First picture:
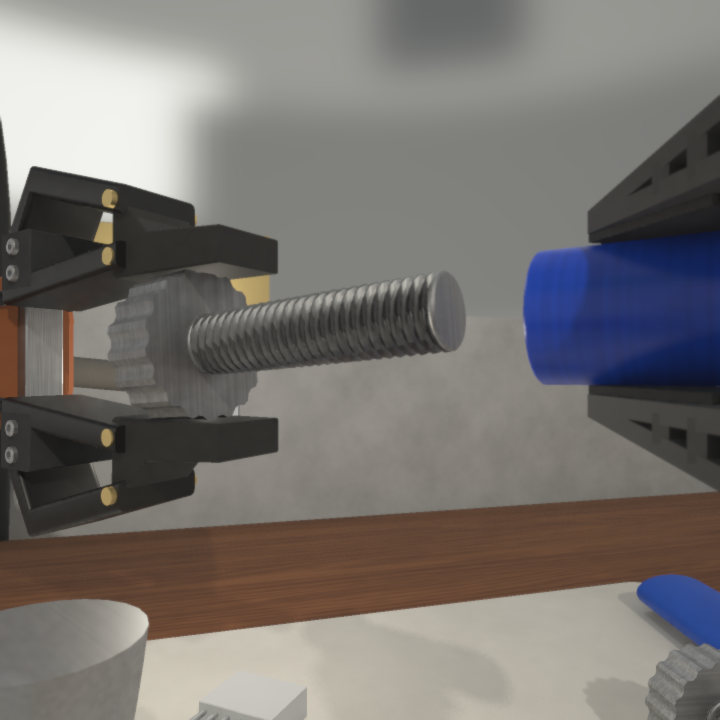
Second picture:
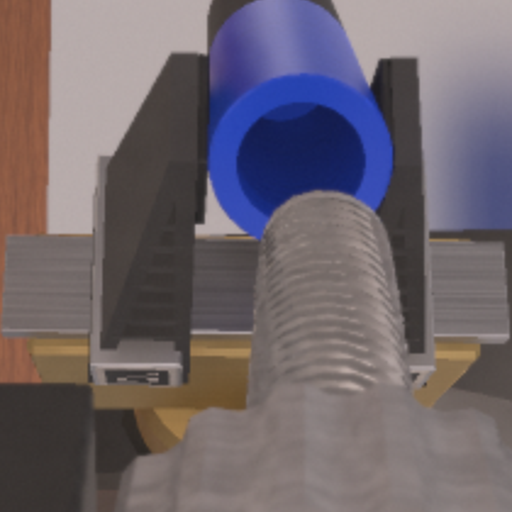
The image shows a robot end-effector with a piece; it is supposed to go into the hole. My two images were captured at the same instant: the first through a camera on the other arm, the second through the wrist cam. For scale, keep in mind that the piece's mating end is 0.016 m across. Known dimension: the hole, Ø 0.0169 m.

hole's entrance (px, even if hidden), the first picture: (542, 318)
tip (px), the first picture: (451, 310)
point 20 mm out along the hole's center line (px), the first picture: (442, 323)
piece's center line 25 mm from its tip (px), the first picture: (342, 325)
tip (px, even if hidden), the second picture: (324, 248)
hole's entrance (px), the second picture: (300, 164)
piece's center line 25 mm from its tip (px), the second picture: (328, 347)
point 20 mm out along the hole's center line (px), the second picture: (313, 222)
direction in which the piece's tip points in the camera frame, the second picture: [0.05, -0.42, 0.91]
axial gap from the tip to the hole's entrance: 15.8 mm
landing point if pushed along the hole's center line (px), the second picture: (313, 201)
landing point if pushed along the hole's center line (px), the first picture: (534, 305)
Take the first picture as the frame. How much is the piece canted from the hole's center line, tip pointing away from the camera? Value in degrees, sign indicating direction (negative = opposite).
1.0
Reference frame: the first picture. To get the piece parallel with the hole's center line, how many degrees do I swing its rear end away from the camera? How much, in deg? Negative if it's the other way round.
1.0
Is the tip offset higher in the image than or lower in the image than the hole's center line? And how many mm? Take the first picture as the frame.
2.4 mm higher
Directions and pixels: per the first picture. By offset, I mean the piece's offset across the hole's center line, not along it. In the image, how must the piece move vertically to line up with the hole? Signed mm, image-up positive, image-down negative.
-2.4 mm
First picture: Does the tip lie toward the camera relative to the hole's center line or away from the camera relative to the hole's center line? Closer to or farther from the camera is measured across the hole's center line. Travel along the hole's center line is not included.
toward
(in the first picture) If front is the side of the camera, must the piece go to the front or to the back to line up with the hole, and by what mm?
To the back, 4.9 mm.
